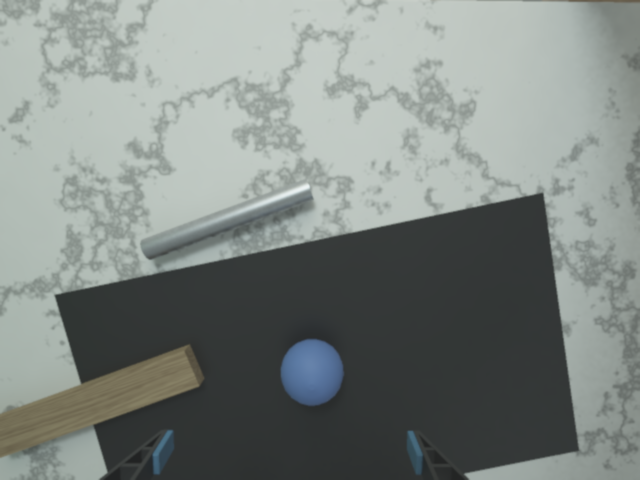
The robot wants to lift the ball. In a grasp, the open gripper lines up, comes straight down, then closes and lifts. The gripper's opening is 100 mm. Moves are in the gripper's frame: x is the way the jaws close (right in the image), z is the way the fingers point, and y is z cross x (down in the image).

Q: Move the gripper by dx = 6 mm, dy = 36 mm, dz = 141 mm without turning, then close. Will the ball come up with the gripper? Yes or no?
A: Yes

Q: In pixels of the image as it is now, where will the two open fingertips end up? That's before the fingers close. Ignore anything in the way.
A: [249, 368] and [370, 369]

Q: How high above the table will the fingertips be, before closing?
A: 30 mm
